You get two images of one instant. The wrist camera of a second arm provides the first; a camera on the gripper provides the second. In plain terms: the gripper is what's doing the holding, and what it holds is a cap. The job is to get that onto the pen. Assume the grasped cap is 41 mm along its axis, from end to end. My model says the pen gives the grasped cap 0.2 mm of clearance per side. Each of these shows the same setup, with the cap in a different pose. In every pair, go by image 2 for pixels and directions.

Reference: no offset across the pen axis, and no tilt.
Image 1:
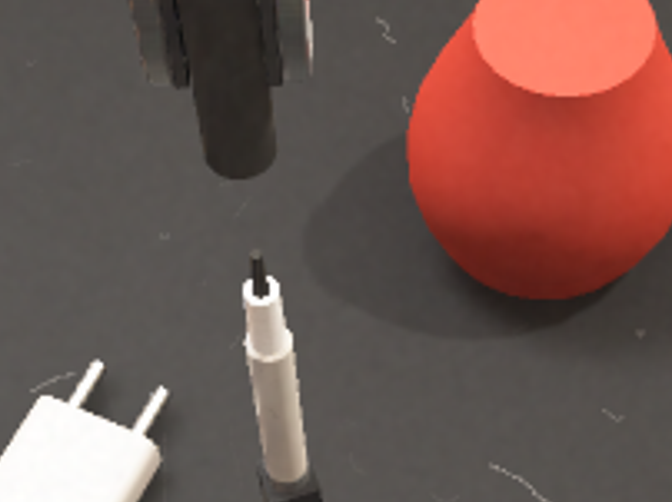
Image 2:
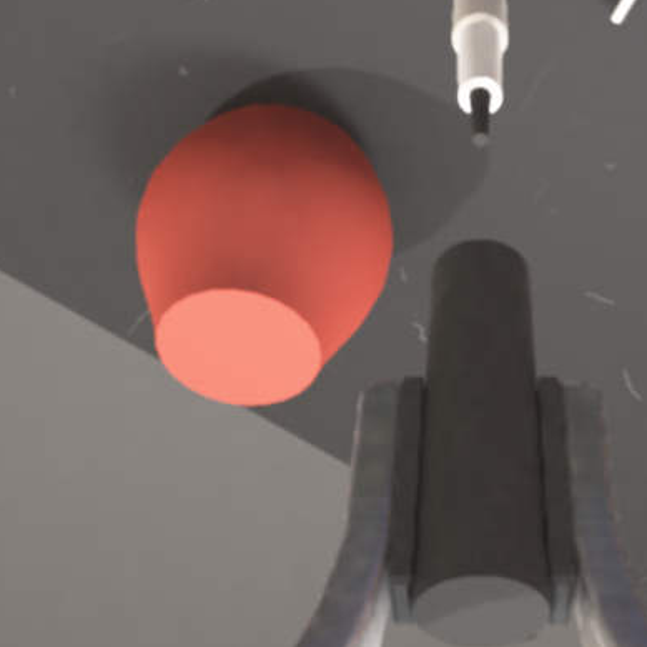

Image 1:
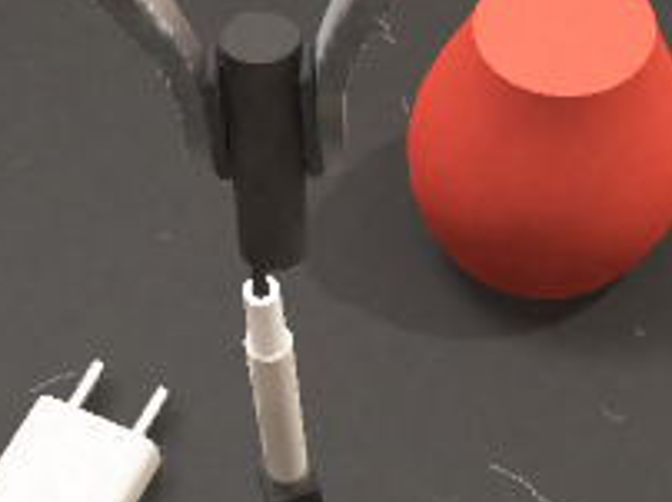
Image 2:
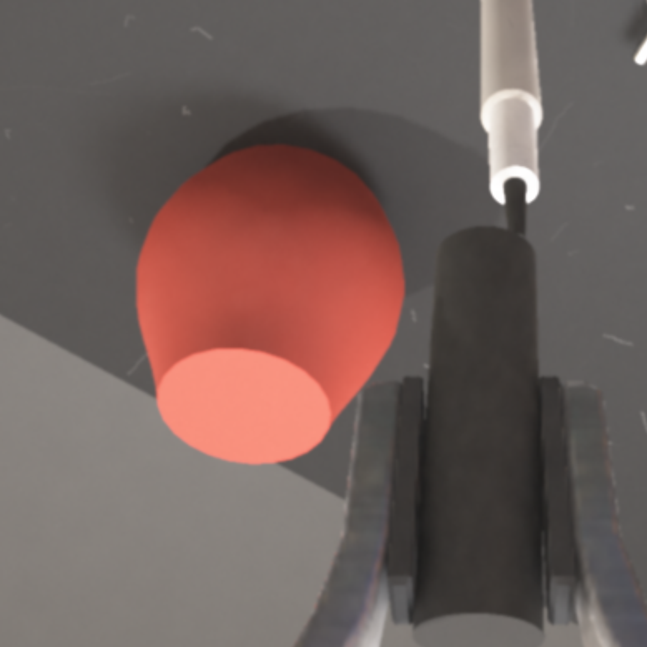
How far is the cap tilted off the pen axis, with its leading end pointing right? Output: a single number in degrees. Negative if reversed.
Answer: 2
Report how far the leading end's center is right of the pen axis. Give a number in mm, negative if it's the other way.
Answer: -3.6
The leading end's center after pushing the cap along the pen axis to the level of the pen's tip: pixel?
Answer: (485, 205)
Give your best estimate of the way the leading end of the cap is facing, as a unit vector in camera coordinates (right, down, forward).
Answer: [0.03, -0.78, 0.62]

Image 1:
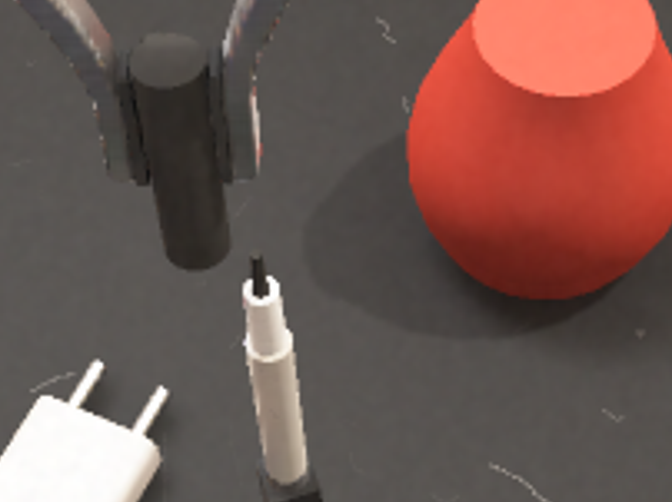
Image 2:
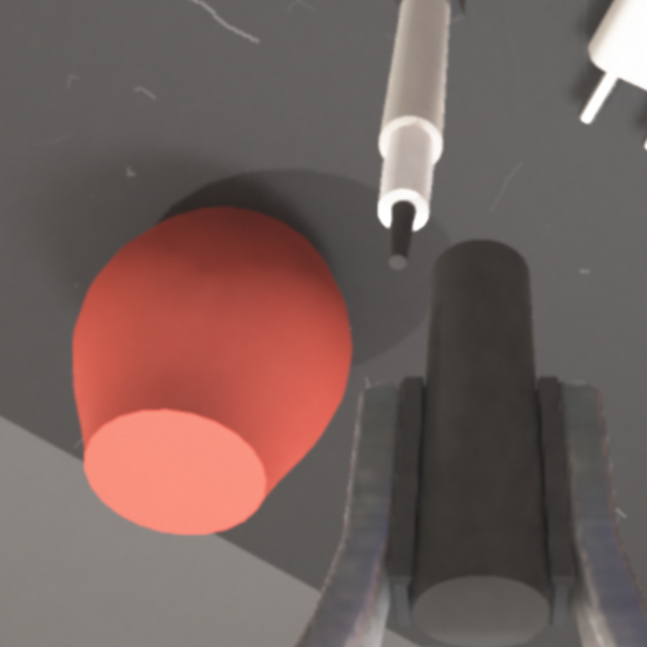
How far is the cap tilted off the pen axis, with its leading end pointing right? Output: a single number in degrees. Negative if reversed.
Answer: 0
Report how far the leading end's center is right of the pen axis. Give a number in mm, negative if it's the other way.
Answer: 9.3
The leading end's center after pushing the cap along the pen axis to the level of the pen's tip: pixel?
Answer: (480, 264)
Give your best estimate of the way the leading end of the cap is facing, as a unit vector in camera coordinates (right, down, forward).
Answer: [0.01, -0.66, 0.75]

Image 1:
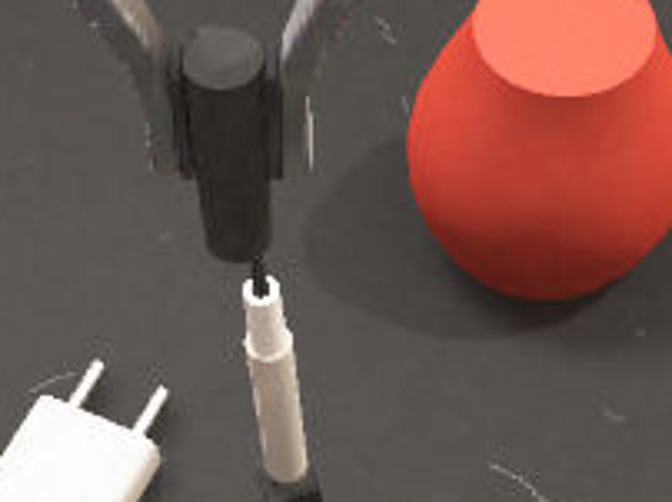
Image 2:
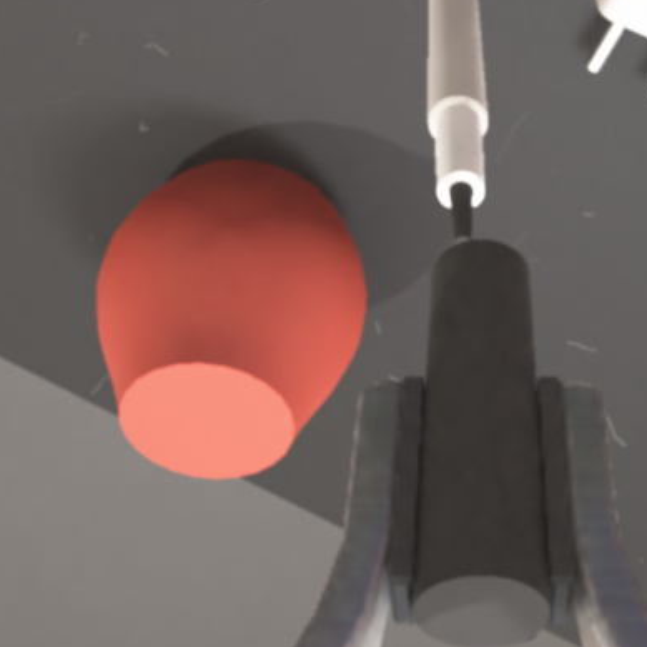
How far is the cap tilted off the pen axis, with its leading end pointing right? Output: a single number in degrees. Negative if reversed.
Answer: 2
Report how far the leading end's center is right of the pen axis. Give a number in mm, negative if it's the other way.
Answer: 1.8
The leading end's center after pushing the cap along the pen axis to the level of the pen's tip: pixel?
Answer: (477, 220)
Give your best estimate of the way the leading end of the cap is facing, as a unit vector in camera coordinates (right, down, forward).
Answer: [0.01, -0.66, 0.75]

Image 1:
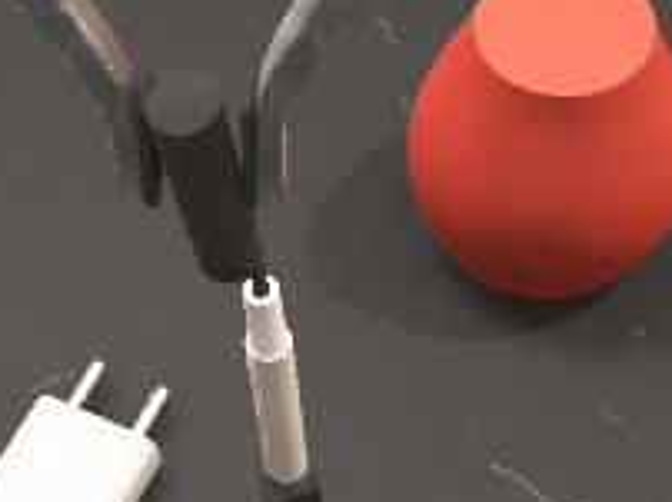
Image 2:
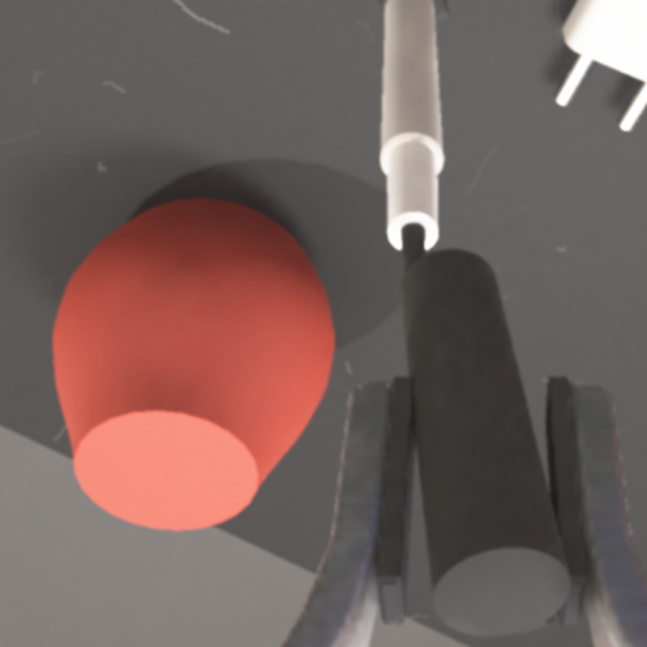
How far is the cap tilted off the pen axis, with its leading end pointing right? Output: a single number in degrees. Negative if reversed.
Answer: -4
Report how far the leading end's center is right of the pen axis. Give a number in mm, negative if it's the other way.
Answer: 3.9
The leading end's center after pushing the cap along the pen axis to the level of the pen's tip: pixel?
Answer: (448, 279)
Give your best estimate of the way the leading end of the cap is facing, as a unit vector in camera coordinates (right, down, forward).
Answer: [-0.12, -0.58, 0.80]

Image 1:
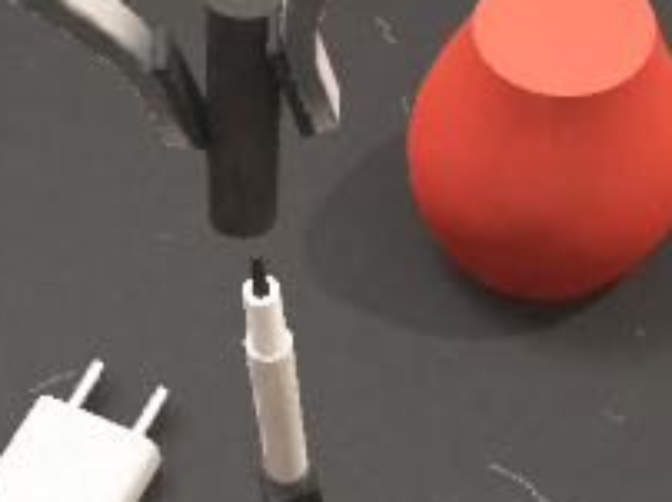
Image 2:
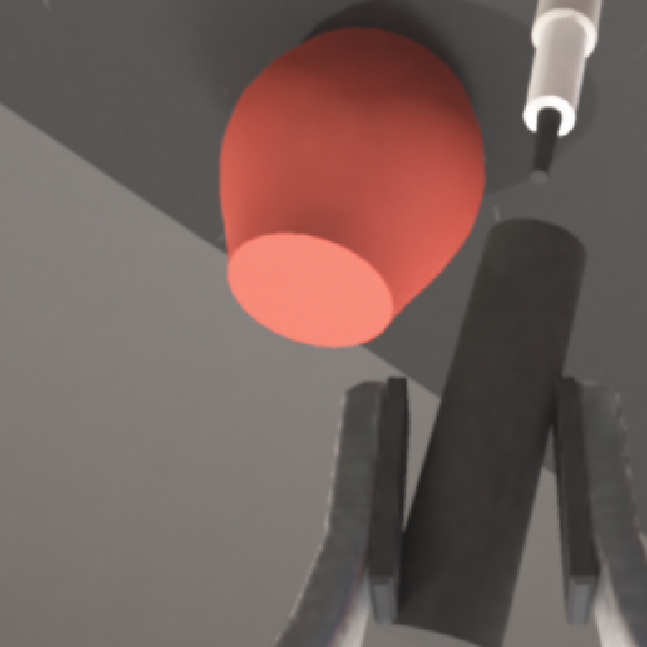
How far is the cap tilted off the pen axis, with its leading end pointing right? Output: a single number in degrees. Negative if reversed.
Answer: 4
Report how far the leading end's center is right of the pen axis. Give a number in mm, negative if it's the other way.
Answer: 1.1
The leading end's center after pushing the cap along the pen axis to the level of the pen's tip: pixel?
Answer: (549, 176)
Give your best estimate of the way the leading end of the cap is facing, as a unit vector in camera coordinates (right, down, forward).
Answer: [0.24, -0.85, 0.46]
